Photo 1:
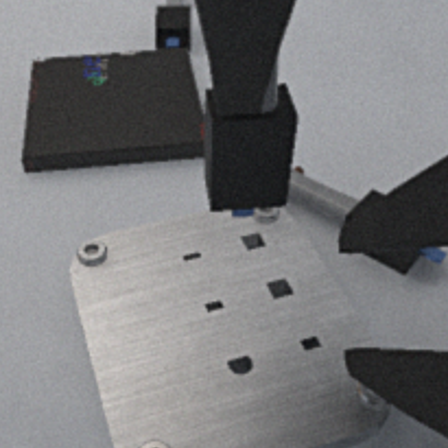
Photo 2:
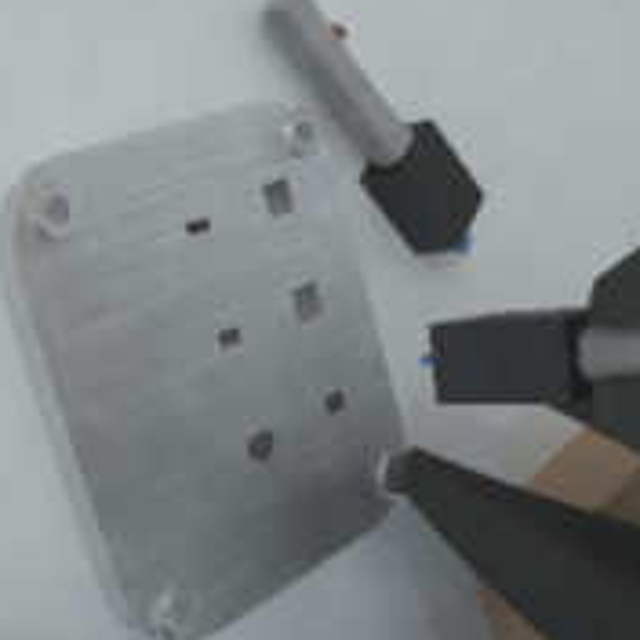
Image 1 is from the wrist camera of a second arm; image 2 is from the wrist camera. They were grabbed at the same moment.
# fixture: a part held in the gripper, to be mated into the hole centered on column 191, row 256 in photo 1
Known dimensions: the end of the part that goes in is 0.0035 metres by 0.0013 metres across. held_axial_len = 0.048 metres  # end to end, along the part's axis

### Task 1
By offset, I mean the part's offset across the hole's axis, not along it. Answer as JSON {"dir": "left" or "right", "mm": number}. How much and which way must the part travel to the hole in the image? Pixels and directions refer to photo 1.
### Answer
{"dir": "left", "mm": 8.7}
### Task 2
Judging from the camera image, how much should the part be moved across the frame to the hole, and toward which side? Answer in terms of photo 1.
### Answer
8.7 mm toward the left
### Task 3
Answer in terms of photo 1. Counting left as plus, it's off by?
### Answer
-8.7 mm
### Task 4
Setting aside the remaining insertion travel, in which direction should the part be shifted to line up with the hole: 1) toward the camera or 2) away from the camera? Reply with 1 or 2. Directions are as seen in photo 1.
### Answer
2
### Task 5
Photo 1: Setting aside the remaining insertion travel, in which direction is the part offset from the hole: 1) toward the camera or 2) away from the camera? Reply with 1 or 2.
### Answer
1
